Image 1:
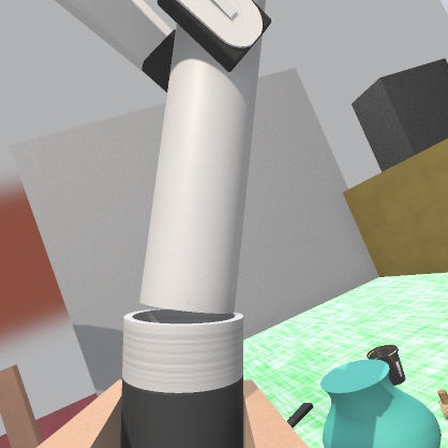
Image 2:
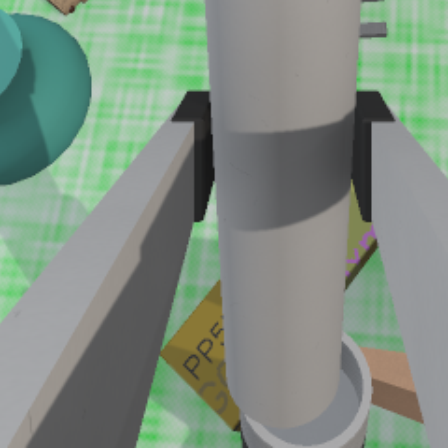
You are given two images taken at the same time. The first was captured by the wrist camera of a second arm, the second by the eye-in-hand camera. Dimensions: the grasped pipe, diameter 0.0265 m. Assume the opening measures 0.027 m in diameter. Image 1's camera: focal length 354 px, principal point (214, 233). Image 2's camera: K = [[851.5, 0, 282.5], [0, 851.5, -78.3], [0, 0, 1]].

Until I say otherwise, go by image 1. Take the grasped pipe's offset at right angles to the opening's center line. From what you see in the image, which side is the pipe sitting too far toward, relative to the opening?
The right
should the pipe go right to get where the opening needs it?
no
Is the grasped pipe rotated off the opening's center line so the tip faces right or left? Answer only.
Left
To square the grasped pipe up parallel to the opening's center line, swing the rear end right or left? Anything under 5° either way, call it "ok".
Left
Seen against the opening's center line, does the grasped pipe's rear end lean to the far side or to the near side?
Far side
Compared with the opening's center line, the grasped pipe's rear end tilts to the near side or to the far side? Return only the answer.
Far side
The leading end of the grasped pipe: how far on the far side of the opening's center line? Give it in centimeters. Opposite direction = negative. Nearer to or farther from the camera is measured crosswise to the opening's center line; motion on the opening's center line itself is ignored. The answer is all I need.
0.55
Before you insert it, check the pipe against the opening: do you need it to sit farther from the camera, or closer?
Closer
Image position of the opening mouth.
(184, 315)
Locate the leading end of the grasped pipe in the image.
(187, 306)
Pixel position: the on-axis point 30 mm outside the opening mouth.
(185, 202)
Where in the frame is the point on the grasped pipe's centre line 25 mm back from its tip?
(197, 218)
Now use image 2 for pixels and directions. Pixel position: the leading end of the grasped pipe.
(283, 370)
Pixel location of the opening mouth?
(305, 382)
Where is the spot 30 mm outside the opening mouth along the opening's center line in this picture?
(308, 315)
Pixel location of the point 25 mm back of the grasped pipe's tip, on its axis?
(283, 302)
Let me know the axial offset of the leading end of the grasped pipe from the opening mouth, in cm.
0.16 cm
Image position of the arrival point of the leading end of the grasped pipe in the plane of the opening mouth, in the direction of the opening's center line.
(283, 373)
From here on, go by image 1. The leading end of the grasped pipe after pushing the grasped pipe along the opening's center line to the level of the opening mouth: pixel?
(187, 312)
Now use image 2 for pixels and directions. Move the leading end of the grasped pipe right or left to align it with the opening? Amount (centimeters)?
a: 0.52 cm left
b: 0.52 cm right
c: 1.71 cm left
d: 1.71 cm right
b
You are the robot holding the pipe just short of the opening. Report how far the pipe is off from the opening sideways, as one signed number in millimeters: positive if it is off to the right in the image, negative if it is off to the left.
-5.2 mm
